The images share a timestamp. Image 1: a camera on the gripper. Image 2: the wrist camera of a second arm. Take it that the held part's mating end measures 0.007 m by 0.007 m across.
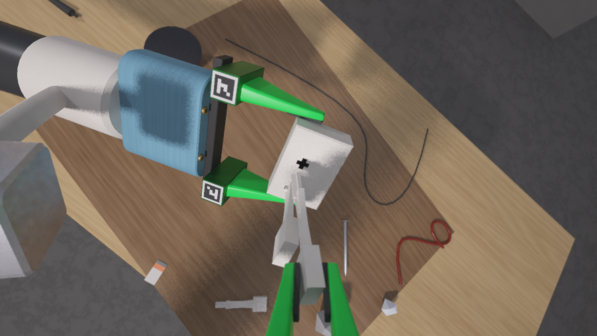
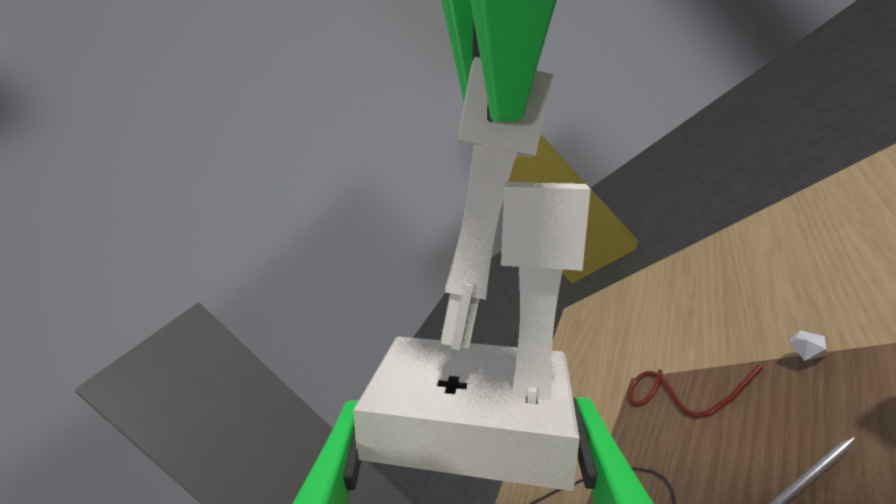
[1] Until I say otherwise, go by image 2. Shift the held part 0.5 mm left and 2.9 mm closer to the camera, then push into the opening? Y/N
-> No. That move goes the wrong way. Swing the held part's back end 11 degrees left and 9 degrees closer to the camera, pivoting on its tip. Roll it 12 degrees clockwise, as seen from its back end. Shift the held part 0.5 mm left and 2.9 mm farther from the camera. Then guide it straight in.
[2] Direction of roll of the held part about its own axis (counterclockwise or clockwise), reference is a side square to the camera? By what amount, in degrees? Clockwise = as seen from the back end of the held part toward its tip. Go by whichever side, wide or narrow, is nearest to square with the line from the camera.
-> 8 degrees counterclockwise
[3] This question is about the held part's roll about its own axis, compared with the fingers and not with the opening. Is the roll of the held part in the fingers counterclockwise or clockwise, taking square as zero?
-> clockwise
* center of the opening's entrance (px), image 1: x=302, y=163
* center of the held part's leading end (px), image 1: x=297, y=176
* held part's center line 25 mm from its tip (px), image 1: x=301, y=212
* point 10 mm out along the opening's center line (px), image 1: x=302, y=172
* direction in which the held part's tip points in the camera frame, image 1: [-0.09, -0.70, 0.71]
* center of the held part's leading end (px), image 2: x=454, y=344
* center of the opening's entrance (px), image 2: x=452, y=384
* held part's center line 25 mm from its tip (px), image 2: x=474, y=246
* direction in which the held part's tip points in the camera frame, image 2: [-0.19, 0.97, 0.13]
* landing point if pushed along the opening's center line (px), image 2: x=454, y=391
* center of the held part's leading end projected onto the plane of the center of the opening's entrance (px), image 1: x=297, y=163
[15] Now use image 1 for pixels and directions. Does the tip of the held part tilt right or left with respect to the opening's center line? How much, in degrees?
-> 7 degrees left
